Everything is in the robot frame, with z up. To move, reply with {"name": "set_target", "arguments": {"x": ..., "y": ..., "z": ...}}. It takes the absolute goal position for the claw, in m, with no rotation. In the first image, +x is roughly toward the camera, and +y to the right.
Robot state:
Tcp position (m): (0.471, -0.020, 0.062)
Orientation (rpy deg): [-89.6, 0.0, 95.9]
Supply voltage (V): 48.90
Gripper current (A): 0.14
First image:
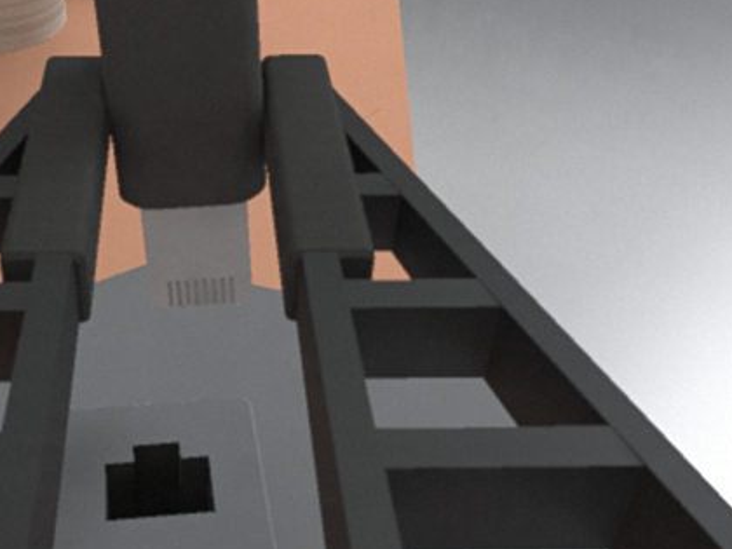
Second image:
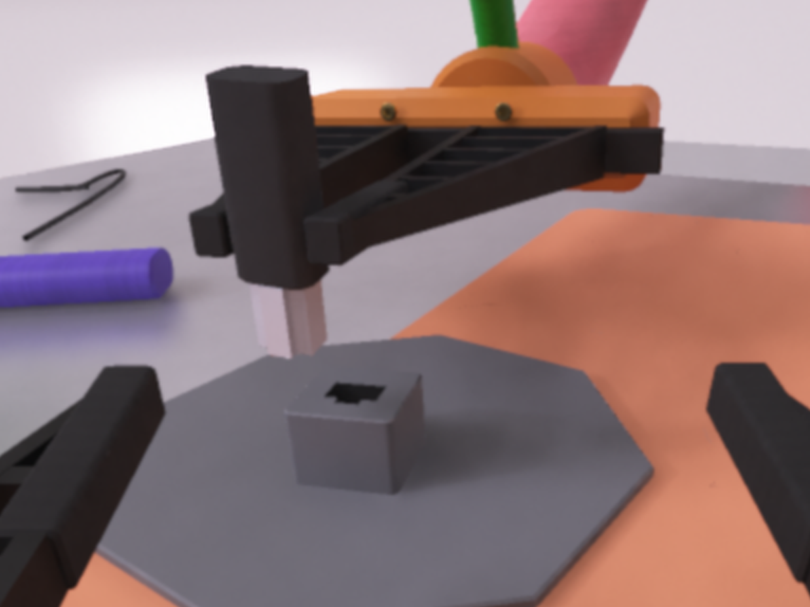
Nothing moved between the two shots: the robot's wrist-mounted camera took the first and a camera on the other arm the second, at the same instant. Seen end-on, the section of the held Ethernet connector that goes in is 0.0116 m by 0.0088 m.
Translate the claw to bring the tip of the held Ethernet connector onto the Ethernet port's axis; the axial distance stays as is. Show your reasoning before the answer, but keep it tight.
Now at (0.471, -0.020, 0.062)
Move by (0.015, -0.004, 0.000)
x: 0.471 + 0.015 = 0.486
y: -0.020 - 0.004 = -0.024
z: 0.062 + 0.000 = 0.062
Final answer: {"name": "set_target", "arguments": {"x": 0.486, "y": -0.024, "z": 0.062}}
